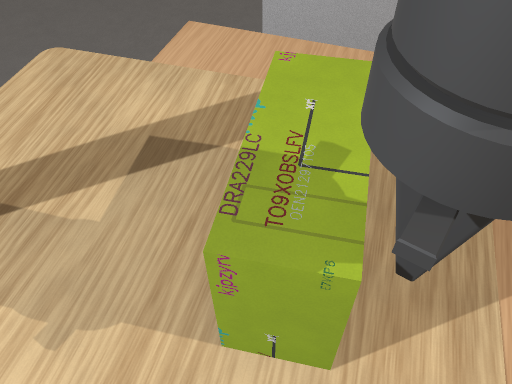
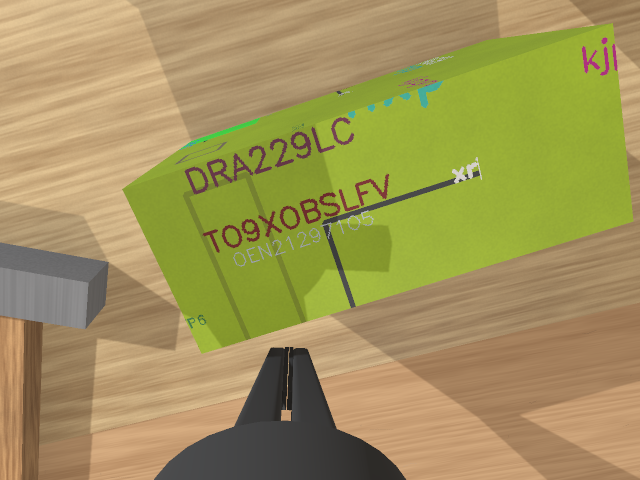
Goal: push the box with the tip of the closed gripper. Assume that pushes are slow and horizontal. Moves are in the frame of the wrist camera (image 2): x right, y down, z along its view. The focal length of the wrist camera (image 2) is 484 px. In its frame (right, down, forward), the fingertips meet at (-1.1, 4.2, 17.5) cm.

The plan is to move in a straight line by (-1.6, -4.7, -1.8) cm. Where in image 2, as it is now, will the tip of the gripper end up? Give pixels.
(234, 223)

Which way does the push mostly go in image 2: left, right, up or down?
up

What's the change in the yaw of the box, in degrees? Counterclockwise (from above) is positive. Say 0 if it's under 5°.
-25
